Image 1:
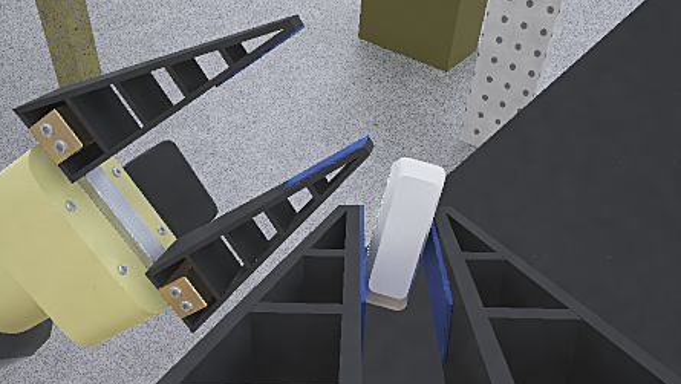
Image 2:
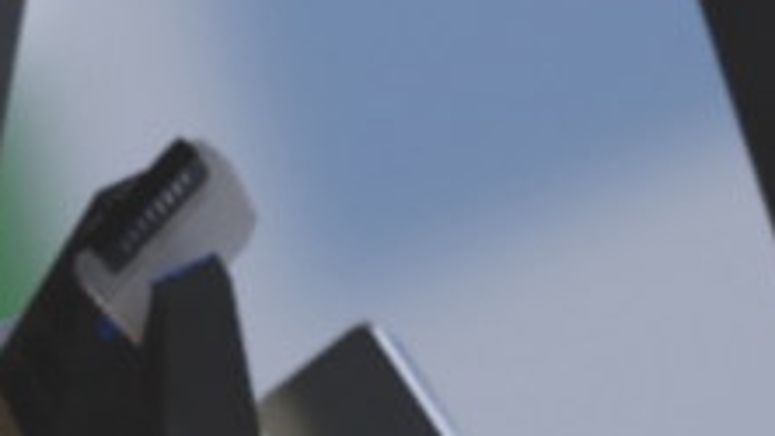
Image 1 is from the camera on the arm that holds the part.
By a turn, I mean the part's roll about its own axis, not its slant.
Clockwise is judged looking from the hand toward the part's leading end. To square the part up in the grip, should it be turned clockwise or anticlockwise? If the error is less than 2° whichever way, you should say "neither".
Anticlockwise

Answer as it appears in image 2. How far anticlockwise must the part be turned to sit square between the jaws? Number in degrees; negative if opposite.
-14
